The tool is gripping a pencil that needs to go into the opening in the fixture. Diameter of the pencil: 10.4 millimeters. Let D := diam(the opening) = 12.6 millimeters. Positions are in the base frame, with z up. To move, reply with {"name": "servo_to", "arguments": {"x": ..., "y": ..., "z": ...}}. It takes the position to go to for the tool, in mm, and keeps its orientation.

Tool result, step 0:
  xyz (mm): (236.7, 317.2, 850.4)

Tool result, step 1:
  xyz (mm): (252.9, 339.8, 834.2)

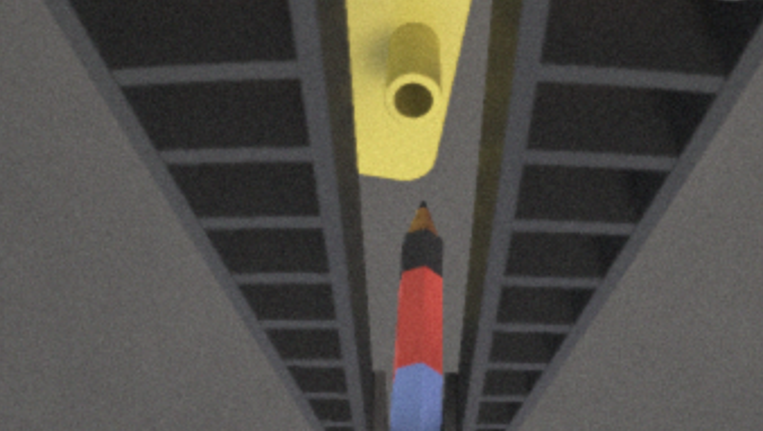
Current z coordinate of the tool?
834.2
